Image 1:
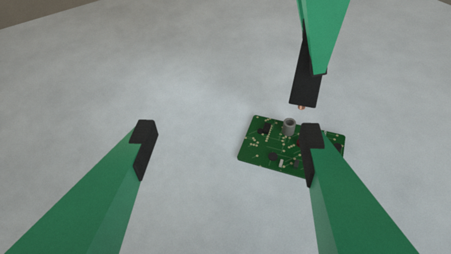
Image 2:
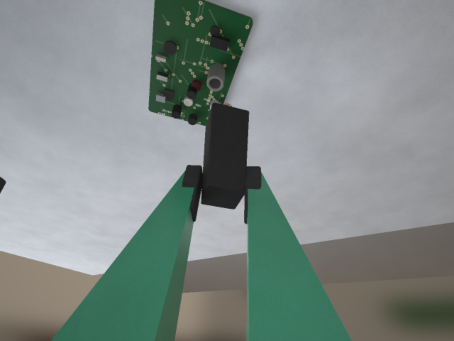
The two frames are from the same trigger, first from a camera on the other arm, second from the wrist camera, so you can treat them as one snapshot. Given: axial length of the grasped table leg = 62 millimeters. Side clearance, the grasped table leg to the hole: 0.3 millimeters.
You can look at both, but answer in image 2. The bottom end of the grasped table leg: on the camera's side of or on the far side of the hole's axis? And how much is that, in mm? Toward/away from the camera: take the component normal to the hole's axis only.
far side, 8.0 mm
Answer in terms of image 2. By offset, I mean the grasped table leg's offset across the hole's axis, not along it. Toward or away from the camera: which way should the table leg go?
Toward the camera
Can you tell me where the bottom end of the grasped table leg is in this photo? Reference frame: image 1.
(301, 107)
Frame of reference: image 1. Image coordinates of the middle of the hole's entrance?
(289, 122)
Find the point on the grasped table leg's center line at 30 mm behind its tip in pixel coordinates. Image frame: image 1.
(307, 78)
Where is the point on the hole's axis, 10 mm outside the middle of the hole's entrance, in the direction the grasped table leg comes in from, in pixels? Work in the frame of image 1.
(291, 114)
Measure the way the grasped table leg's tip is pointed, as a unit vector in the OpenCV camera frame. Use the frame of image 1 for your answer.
[0.06, 0.65, 0.76]
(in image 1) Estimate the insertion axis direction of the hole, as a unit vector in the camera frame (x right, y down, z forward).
[0.06, 0.64, 0.77]
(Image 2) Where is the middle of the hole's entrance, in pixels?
(215, 84)
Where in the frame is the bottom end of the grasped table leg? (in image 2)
(227, 107)
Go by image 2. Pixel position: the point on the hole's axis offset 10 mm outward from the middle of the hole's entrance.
(213, 94)
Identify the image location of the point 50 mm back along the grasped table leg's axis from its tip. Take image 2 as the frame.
(223, 176)
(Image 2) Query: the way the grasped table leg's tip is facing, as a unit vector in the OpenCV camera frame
[0.05, -0.80, 0.60]
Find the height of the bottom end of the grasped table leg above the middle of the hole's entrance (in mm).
9.5 mm
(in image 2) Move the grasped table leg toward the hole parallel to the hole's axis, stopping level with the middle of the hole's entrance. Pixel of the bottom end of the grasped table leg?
(228, 97)
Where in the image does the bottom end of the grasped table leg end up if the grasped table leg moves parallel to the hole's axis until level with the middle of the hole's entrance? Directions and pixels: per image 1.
(299, 115)
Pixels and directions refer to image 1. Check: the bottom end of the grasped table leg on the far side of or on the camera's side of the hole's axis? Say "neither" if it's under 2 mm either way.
far side
